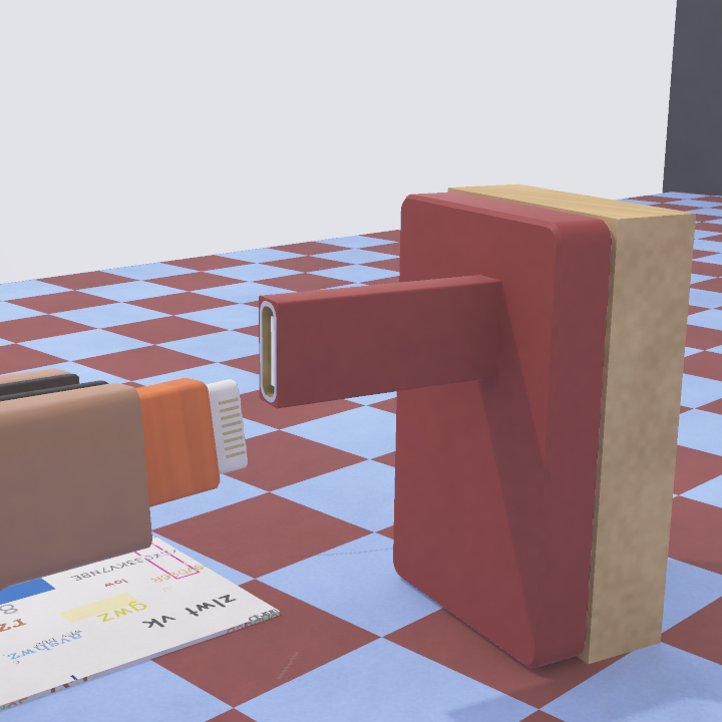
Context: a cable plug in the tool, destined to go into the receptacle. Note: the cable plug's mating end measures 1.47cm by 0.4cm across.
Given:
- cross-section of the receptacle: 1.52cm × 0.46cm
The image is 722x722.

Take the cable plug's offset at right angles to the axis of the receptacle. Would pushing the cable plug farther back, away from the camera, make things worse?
Yes

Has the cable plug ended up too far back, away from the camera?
Yes

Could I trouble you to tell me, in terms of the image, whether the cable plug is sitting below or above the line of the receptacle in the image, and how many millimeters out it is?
Below, 11 mm

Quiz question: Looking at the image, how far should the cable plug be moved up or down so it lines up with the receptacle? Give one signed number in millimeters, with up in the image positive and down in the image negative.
+11 mm

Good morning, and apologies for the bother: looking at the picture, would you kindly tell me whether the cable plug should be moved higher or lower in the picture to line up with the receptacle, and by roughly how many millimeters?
Higher, by 11 mm

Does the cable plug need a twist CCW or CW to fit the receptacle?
It needs a 7° twist CW.

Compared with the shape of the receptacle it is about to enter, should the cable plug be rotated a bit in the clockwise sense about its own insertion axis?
Yes

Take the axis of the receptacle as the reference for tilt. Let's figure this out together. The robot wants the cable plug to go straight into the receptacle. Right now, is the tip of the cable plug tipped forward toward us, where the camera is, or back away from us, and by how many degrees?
Back away from us, 4 degrees.

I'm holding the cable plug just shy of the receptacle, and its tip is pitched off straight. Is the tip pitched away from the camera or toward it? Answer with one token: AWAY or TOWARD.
AWAY

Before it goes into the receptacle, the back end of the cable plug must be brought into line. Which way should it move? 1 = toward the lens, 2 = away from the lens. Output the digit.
2

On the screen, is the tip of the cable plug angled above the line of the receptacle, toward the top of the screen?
Yes

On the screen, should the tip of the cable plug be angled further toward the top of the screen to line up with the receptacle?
No
